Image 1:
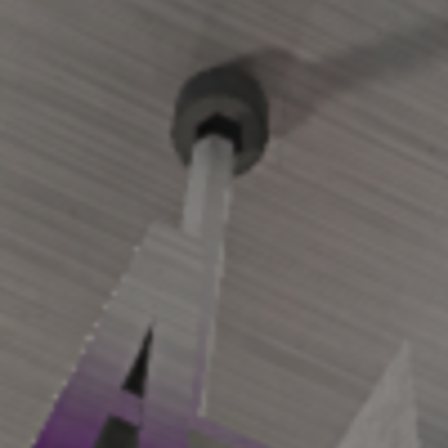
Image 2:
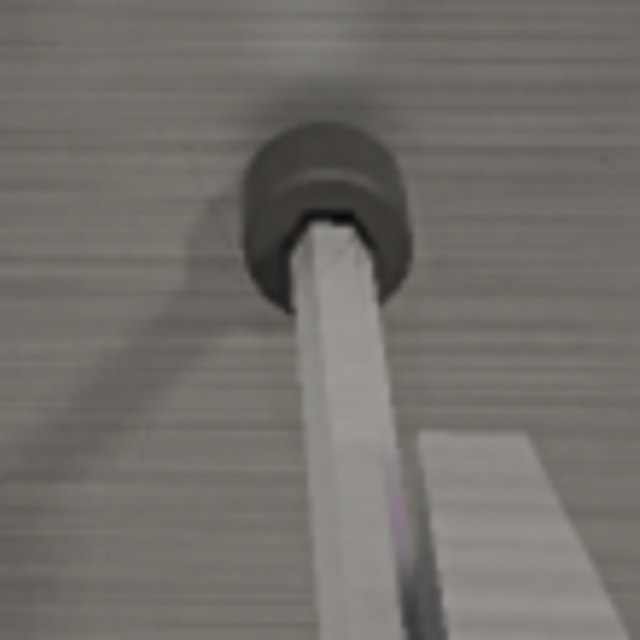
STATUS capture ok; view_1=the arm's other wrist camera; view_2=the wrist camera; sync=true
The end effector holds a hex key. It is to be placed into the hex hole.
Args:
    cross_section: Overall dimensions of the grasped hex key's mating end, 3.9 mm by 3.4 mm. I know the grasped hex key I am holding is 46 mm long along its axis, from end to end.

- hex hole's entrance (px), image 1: (219, 137)
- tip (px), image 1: (214, 152)
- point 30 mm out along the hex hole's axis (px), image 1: (203, 298)
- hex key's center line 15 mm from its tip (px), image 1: (203, 234)
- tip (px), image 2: (330, 255)
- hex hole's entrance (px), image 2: (328, 249)
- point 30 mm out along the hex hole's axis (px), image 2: (362, 610)
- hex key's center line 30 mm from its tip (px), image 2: (367, 594)
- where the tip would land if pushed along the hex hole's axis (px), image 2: (328, 237)
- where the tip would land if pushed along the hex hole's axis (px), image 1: (215, 143)
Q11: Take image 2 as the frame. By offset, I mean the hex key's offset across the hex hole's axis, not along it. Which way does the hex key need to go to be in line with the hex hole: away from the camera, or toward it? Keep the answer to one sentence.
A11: It needs to go away from the camera.
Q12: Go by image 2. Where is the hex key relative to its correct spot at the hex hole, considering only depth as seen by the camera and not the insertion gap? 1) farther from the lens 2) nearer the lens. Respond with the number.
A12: 2
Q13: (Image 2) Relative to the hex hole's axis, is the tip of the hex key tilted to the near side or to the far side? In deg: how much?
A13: far side, 2°
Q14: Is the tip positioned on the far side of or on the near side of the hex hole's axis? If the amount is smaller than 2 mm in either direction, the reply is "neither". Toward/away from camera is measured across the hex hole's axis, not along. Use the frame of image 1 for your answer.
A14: neither
